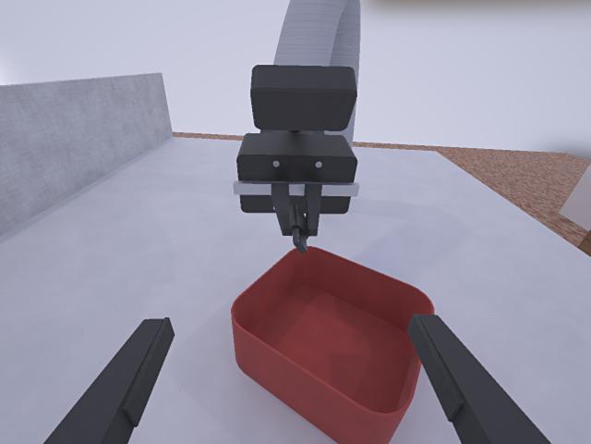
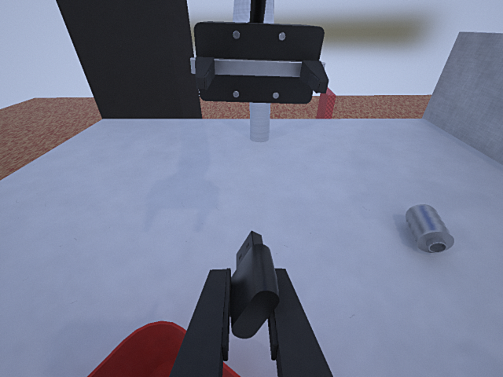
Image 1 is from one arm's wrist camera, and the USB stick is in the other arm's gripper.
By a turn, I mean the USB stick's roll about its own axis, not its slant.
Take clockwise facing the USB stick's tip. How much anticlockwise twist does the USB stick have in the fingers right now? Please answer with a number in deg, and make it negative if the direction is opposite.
30

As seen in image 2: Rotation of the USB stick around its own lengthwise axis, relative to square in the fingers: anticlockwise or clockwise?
Clockwise

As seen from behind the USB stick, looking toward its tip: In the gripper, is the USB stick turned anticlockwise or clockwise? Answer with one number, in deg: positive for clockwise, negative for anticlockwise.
30
